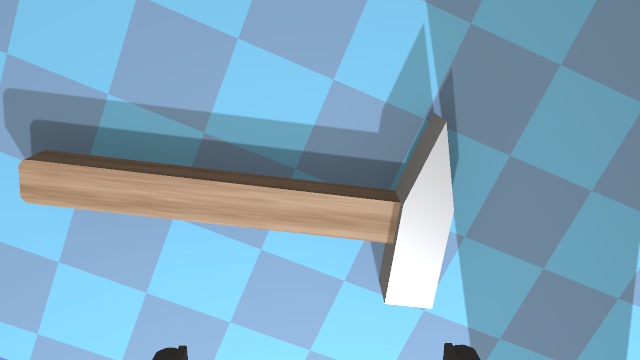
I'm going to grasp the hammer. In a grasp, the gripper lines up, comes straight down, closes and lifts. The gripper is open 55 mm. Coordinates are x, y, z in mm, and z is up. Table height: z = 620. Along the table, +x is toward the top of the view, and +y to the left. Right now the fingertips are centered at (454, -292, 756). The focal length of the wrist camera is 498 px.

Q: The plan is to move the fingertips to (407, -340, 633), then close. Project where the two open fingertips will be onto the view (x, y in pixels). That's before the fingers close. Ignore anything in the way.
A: (357, 275) and (471, 274)

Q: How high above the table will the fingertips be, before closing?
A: 13 mm

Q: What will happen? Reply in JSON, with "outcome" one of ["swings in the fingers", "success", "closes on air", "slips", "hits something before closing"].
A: {"outcome": "success"}

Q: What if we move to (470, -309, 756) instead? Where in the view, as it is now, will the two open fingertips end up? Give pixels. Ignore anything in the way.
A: (263, 292) and (528, 290)

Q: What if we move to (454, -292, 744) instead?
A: (199, 326) and (428, 324)

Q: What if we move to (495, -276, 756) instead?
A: (85, 181) and (373, 180)

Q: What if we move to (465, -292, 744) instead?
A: (196, 288) and (433, 286)

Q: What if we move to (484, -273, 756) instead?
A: (77, 234) and (356, 232)
